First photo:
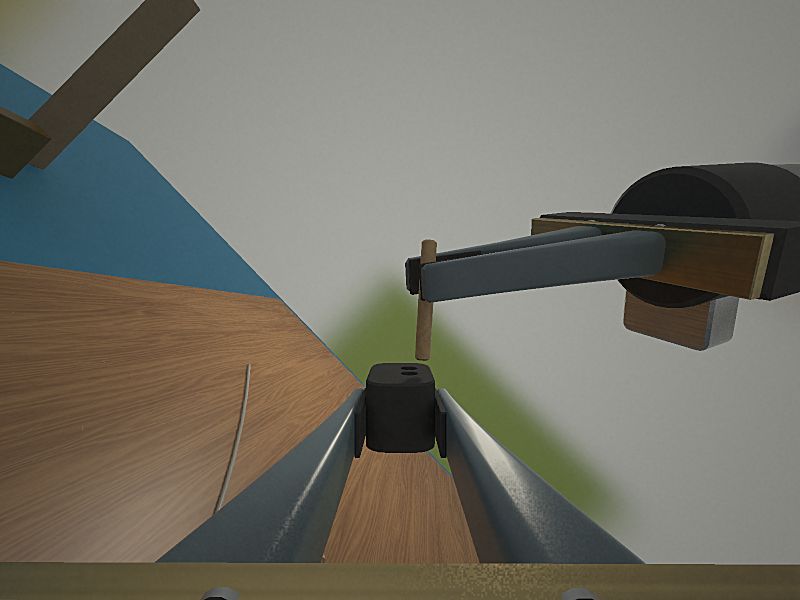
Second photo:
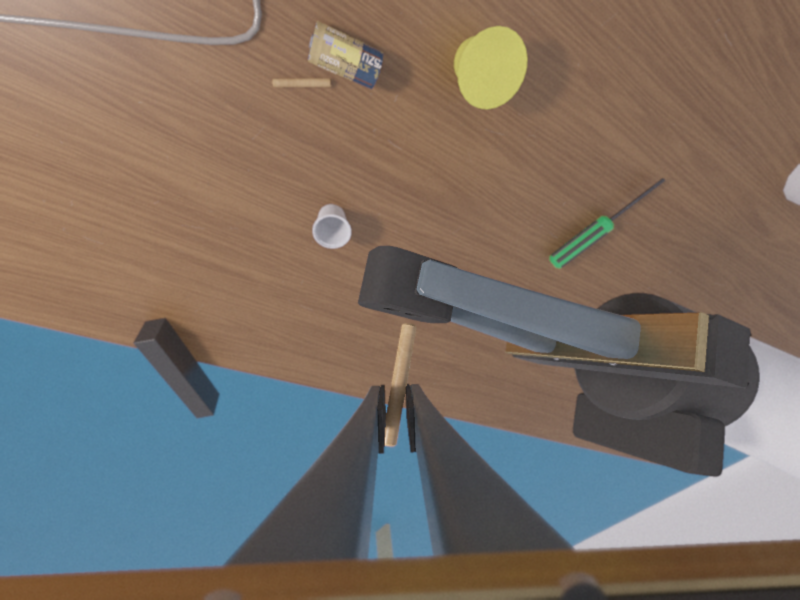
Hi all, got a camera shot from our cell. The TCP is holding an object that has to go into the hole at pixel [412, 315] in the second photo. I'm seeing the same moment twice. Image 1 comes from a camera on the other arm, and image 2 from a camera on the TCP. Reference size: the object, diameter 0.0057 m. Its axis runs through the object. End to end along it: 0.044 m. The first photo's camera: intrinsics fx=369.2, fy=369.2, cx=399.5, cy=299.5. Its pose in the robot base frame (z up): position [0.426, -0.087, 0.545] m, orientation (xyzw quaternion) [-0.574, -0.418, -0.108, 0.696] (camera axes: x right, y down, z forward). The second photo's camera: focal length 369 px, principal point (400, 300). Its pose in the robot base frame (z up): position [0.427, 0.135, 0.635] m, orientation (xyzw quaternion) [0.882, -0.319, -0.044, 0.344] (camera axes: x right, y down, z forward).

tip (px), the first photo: (422, 359)
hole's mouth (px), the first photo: (409, 373)
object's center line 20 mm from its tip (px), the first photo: (425, 306)
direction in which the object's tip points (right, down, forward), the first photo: [-0.06, 1.00, 0.01]
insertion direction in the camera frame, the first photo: [0.00, 1.00, 0.02]
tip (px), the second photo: (409, 324)
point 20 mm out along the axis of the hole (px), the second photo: (402, 364)
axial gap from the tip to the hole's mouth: 0.45 cm
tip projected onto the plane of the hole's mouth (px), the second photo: (411, 313)
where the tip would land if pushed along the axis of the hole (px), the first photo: (422, 371)
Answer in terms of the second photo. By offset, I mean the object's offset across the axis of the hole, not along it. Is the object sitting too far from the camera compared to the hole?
No
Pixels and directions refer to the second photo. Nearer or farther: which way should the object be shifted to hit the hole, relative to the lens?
Farther
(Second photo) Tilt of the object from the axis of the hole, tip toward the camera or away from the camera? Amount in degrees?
3° away
